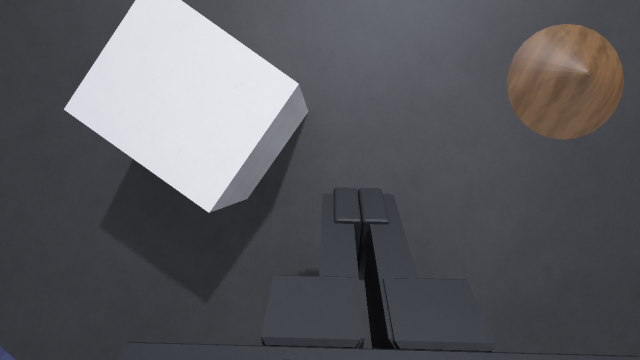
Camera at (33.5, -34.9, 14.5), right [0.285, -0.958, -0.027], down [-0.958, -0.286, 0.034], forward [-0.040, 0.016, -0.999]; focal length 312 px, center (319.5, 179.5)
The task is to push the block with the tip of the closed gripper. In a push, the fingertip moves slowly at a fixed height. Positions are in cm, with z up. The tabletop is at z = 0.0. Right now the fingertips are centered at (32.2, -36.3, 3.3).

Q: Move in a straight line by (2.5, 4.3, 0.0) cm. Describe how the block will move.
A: It slides, and turns counterclockwise by about 15° (seen from above).

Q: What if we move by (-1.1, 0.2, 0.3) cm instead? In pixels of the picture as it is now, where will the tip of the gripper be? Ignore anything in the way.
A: (342, 247)

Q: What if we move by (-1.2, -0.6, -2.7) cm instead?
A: (354, 236)

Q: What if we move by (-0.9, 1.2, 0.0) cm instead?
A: (316, 230)

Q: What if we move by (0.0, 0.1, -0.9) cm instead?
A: (352, 213)

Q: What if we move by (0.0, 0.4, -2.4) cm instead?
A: (341, 206)
